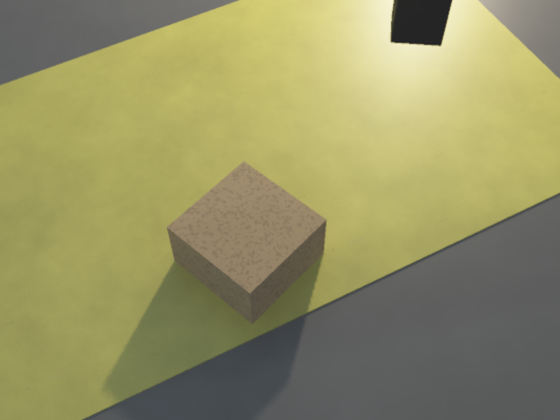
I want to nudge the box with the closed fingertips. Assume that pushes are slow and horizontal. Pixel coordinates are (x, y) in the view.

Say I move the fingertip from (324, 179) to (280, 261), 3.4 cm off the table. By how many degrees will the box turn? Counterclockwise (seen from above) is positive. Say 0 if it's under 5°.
-47
